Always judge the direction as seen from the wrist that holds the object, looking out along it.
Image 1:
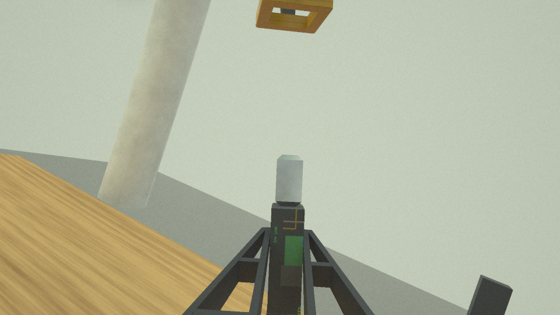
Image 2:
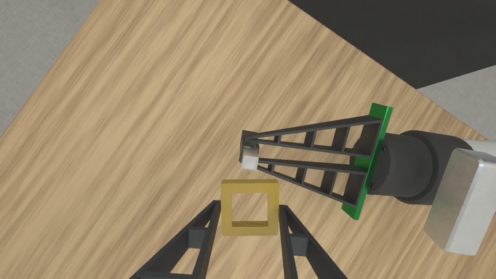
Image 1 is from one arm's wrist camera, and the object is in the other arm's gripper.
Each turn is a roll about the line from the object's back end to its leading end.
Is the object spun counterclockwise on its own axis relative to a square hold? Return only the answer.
yes
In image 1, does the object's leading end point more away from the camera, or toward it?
toward
